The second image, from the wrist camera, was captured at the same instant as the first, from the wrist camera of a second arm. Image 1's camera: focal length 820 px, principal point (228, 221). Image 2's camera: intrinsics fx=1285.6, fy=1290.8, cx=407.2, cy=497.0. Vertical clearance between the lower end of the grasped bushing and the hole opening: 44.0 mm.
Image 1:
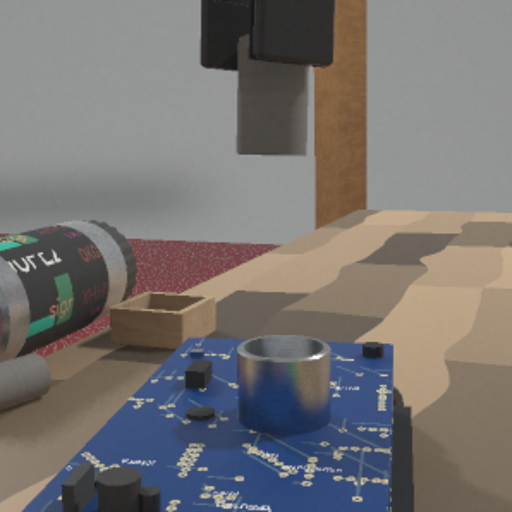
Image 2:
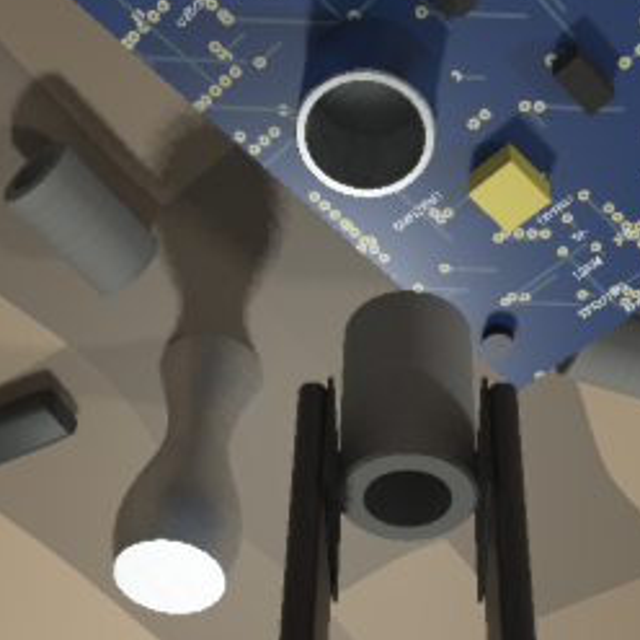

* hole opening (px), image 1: (283, 346)
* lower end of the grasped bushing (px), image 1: (271, 154)
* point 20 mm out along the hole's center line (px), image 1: (282, 261)
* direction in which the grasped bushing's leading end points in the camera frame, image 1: [-0.02, 1.00, 0.06]
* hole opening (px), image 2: (365, 136)
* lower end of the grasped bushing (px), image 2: (407, 339)
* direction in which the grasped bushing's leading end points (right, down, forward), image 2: [0.00, -0.76, 0.65]
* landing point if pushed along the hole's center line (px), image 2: (415, 157)
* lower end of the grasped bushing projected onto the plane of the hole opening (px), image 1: (274, 337)
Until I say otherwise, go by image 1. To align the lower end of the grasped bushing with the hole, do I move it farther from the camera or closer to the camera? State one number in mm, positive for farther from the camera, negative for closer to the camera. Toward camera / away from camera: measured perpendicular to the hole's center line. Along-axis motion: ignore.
-8.2
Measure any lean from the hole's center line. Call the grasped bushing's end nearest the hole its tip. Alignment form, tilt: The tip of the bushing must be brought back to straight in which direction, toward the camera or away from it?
The tip must be brought back 4° away from the camera.
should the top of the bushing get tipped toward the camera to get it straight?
yes
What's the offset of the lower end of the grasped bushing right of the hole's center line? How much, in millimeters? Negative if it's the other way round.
-2.1
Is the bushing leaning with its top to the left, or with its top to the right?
Top to the right
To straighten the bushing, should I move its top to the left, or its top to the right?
Top to the left
